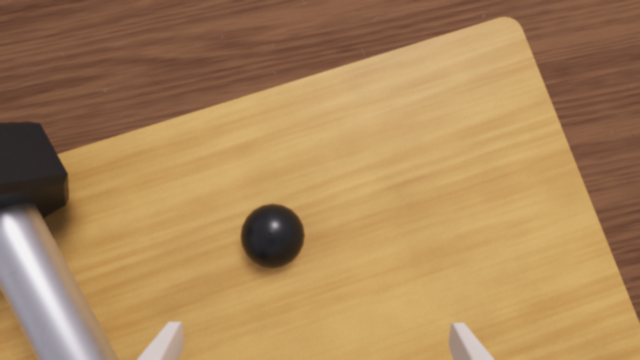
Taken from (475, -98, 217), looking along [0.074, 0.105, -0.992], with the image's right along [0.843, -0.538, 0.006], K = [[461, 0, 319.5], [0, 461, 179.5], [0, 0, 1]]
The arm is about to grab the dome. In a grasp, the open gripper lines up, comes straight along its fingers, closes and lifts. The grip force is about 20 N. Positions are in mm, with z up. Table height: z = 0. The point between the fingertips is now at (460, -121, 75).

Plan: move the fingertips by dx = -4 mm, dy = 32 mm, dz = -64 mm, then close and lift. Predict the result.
It slips out of the fingers as they lift.

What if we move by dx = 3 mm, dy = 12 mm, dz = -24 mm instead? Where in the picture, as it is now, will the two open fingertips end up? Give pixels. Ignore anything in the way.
(193, 284) and (418, 285)
